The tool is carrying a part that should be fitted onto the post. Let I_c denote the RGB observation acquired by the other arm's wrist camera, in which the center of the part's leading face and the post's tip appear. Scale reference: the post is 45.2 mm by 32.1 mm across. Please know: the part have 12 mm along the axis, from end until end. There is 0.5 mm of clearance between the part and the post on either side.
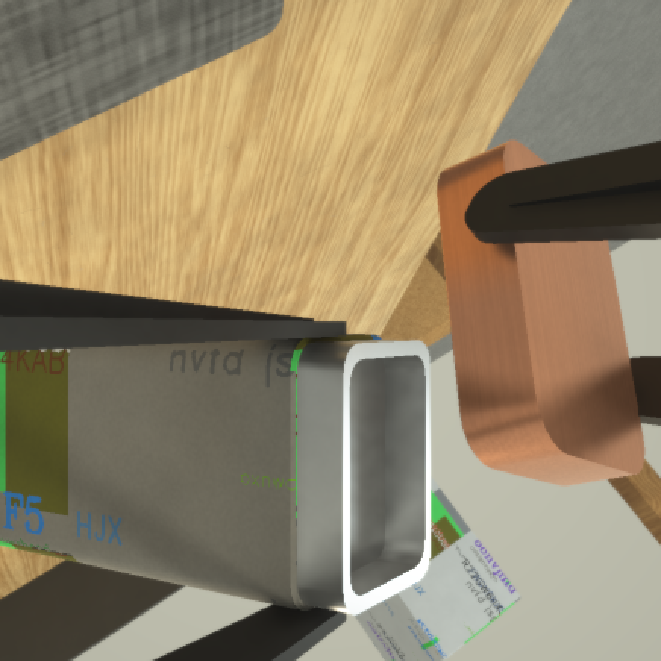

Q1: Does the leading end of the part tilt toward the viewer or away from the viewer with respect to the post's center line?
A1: Away
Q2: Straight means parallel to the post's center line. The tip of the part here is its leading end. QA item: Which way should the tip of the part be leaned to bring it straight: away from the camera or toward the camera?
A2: The tip should be leaned 7° toward the camera.
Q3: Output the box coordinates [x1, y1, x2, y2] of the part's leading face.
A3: [431, 155, 580, 491]
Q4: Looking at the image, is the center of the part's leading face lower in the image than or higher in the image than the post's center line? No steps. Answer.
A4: Higher
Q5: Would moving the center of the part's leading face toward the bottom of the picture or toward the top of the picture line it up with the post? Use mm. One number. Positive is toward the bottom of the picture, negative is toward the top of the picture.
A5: 25.2
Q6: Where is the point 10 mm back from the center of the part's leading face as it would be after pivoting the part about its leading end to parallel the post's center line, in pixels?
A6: (567, 328)
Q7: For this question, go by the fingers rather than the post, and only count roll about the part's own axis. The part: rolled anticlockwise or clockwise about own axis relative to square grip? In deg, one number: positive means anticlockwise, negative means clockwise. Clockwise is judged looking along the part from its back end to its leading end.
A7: 23
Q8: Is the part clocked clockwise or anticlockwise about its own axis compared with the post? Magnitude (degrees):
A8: Clockwise, 16°
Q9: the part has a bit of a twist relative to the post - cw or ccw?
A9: cw
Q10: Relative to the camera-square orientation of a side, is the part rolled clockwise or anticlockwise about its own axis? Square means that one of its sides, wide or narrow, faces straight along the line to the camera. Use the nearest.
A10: Clockwise
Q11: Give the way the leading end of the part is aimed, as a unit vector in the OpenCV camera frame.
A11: [-0.75, 0.27, 0.60]
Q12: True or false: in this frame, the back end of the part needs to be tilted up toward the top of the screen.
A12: False
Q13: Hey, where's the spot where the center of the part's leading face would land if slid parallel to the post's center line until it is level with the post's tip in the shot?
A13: (396, 327)
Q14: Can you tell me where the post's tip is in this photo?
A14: (390, 468)
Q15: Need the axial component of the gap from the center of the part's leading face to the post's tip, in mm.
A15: 21.0 mm
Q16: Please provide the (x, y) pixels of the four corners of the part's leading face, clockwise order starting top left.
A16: (431, 155), (540, 228), (580, 491), (463, 463)
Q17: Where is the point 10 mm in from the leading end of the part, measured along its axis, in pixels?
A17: (563, 311)
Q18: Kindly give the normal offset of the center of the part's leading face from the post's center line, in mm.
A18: 25.2 mm
